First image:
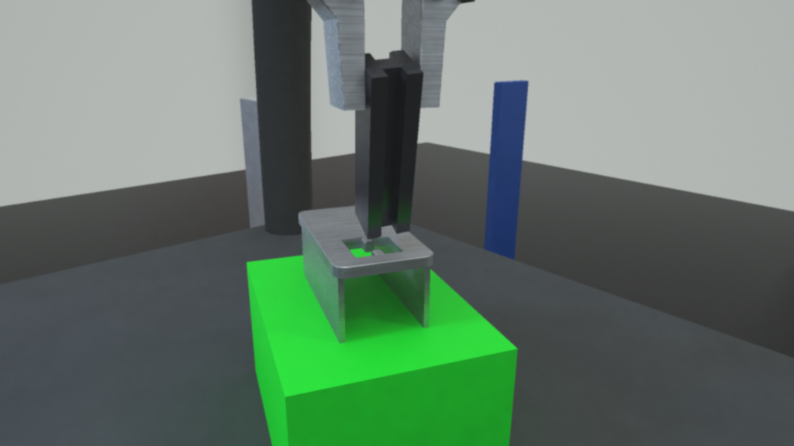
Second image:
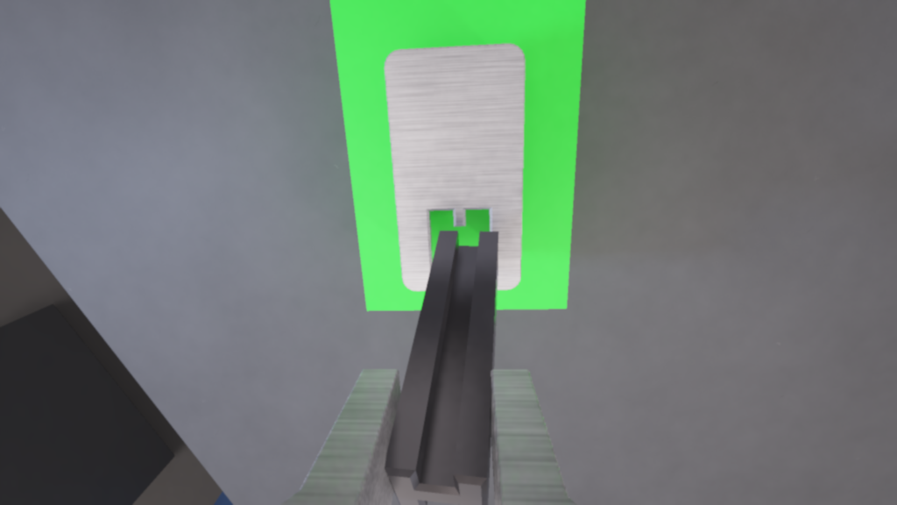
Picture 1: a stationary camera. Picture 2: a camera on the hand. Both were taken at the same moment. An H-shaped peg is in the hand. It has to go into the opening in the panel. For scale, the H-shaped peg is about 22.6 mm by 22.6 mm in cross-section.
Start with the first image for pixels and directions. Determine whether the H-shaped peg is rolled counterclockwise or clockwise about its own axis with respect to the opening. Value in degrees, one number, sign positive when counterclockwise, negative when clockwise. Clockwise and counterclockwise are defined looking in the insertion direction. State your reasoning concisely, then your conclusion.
Across its tip, its midline runs from [363, 226] to [399, 220]
Matched to the opening, that would run from [363, 226] to [399, 220]
So it's rolled about 0°
Answer: 0
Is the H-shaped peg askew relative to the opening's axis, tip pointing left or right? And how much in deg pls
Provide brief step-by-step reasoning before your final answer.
Tip at [381, 223]
50 mm back along its center line: [385, 140]
If it were straight, that would be at [381, 127]
The difference has a component of 3.3 px right
At about 2.09 px/mm, that's 3.3 / 2.09 = 1.6 mm
Its tail end leans asin(1.6 / 50) = 2° that way, so its tip points left
Answer: Left, 2°
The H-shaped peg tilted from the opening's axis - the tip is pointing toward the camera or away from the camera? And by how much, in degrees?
Away, 22°
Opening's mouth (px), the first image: [373, 245]
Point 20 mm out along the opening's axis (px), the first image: [372, 209]
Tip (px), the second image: [470, 251]
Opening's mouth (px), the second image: [460, 239]
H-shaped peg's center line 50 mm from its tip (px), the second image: [456, 356]
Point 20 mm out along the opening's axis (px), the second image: [458, 255]
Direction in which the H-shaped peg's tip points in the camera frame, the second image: [0.13, -0.64, 0.76]
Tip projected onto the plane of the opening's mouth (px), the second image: [470, 242]
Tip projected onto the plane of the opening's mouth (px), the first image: [381, 245]
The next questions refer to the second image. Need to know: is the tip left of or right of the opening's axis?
Right
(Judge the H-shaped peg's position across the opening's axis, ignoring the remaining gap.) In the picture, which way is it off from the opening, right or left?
right
